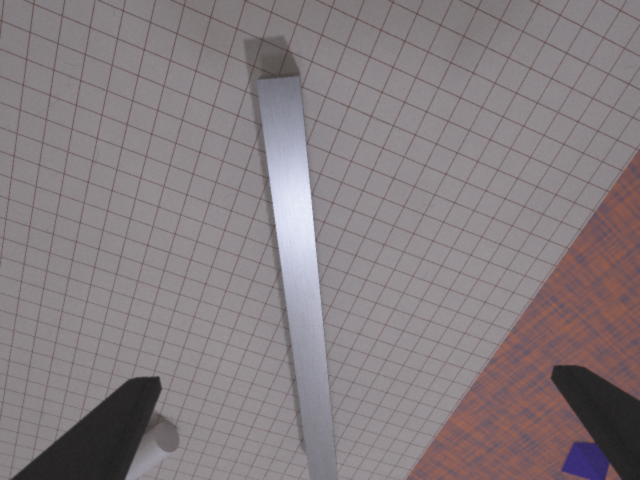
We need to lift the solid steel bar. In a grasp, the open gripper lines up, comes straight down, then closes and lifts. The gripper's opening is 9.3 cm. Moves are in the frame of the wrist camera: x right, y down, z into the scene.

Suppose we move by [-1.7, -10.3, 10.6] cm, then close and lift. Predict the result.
It swings in the fingers, since they grip too far from its center of mass.

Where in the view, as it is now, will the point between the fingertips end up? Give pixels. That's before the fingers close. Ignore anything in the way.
[302, 91]
